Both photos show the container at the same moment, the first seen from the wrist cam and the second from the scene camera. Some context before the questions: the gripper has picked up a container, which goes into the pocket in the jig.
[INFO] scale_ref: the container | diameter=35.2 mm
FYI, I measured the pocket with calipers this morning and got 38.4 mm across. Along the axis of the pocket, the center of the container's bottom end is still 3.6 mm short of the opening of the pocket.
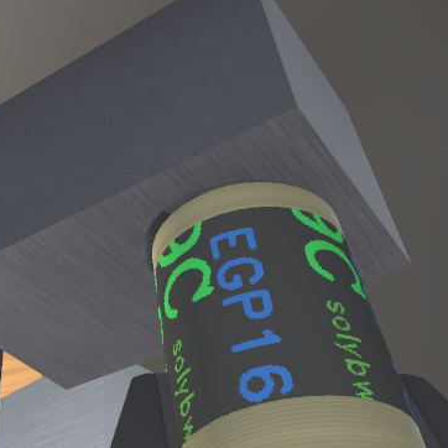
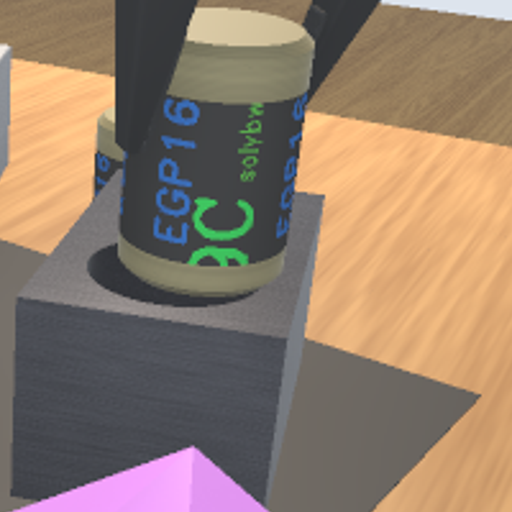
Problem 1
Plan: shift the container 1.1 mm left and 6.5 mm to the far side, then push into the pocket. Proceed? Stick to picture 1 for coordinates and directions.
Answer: Yes. It's already straight, so go ahead.

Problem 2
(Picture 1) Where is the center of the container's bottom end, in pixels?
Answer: [242, 238]

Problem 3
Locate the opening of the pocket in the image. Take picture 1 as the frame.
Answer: [238, 244]

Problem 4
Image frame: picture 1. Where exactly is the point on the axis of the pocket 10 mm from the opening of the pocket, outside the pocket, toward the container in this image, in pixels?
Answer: [246, 286]

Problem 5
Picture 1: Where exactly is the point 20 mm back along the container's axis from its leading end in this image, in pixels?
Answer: [265, 331]

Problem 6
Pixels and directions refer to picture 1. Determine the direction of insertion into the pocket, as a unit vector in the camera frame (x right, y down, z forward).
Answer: [-0.01, -0.67, 0.74]

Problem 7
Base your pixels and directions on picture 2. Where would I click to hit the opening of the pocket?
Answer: [174, 270]

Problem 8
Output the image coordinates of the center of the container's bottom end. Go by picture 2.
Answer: [199, 264]

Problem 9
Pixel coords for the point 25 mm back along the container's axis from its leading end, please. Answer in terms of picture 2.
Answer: [211, 152]

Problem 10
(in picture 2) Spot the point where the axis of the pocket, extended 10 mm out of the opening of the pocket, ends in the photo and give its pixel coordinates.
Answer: [178, 227]

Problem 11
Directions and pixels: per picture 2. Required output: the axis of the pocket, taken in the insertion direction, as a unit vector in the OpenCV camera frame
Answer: [-0.05, 0.90, 0.44]

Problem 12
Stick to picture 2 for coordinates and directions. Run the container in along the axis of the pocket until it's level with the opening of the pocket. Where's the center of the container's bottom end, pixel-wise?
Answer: [197, 280]

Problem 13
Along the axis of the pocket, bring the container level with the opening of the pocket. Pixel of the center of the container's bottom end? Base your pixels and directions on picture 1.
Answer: [239, 223]

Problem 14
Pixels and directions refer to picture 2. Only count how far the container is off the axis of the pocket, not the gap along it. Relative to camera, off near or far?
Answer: Near
